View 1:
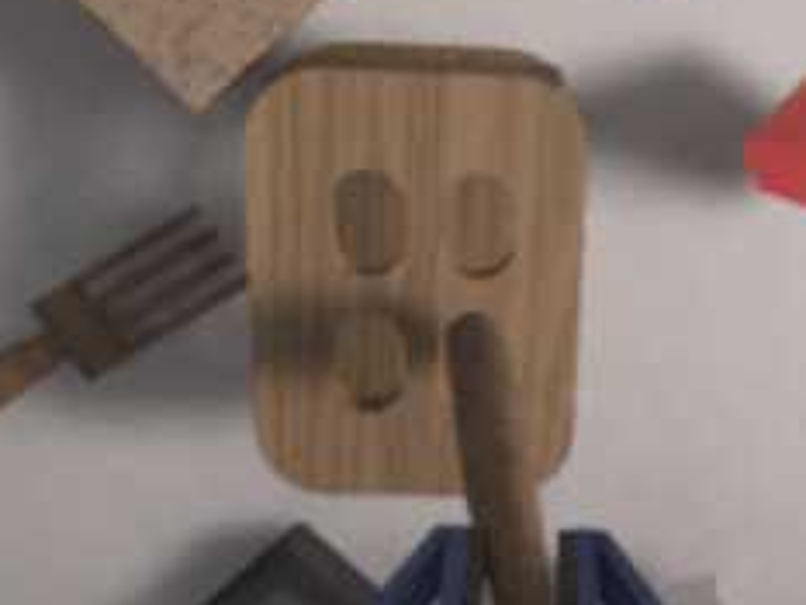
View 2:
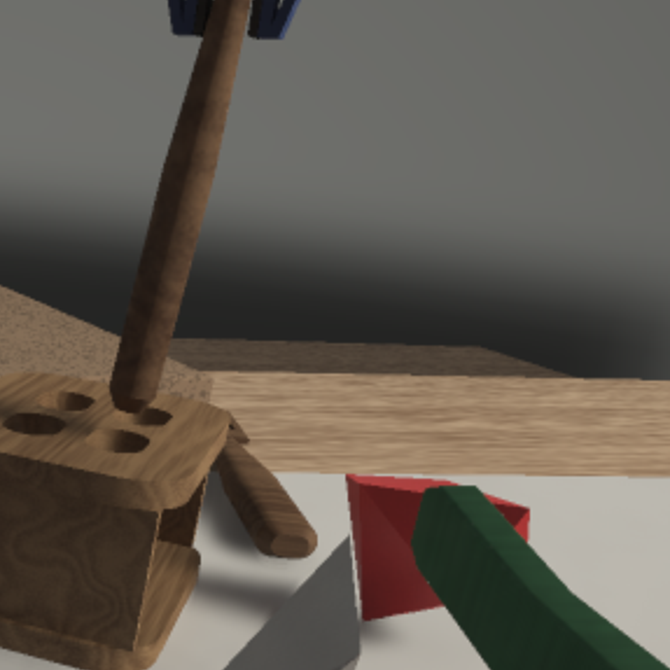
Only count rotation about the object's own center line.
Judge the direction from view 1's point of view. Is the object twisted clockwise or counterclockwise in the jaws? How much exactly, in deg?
Counterclockwise, 8 deg

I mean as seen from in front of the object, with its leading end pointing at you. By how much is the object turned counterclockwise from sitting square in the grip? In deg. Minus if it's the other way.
-8

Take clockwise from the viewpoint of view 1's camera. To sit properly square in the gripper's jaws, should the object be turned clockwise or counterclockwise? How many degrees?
Clockwise, 8 deg

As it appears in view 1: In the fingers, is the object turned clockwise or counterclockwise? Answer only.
Counterclockwise
